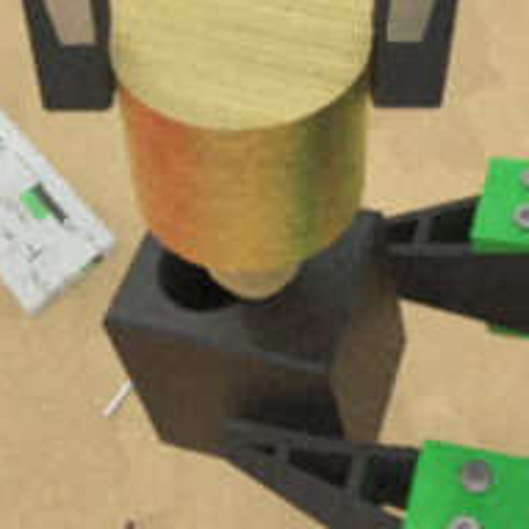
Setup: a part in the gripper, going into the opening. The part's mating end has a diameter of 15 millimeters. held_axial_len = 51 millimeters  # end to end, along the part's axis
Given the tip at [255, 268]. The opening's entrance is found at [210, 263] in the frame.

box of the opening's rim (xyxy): [158, 220, 263, 310]
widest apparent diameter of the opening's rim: 108 px
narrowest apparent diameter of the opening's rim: 86 px
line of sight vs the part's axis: 35°
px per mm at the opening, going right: 6.4
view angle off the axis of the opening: 37°
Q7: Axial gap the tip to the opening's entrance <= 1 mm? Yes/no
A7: yes
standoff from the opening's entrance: 0.9 mm
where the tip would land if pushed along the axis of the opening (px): [256, 272]
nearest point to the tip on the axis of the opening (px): [209, 260]
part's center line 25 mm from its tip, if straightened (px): [222, 166]
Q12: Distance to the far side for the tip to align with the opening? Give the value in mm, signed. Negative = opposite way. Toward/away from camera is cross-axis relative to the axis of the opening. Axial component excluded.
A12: 4.5
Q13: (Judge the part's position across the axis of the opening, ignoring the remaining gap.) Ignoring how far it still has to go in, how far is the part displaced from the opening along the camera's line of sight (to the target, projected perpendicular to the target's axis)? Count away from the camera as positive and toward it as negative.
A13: -4.5 mm
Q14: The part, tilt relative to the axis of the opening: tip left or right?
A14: left
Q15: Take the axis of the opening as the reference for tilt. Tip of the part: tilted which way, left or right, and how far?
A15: 8° to the left
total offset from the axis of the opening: 7.7 mm
